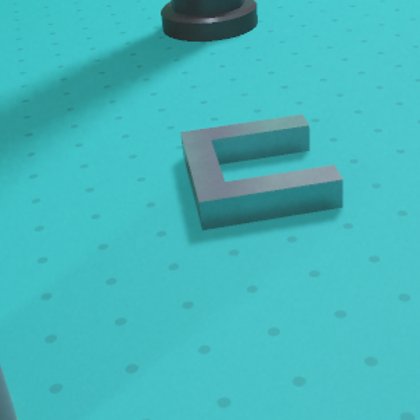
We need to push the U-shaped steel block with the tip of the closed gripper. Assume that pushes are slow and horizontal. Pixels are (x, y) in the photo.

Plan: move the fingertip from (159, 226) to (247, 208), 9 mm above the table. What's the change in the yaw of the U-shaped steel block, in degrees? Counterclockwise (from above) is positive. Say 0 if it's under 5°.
22
